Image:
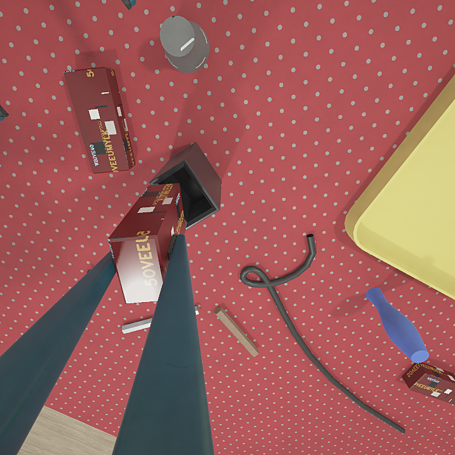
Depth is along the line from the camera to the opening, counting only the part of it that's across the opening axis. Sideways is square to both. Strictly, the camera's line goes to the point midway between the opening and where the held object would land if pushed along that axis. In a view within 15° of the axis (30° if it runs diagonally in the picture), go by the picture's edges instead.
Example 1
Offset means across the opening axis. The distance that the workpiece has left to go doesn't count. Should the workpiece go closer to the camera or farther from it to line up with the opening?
Closer
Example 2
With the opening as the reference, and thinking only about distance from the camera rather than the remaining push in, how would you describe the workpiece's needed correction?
Closer to the camera
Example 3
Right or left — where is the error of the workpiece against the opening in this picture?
Left
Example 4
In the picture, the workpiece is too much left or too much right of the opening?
Too much left
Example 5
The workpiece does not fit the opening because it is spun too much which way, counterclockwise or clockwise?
clockwise
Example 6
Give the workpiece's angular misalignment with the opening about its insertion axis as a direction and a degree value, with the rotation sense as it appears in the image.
clockwise 28 deg
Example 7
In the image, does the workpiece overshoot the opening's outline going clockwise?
Yes.
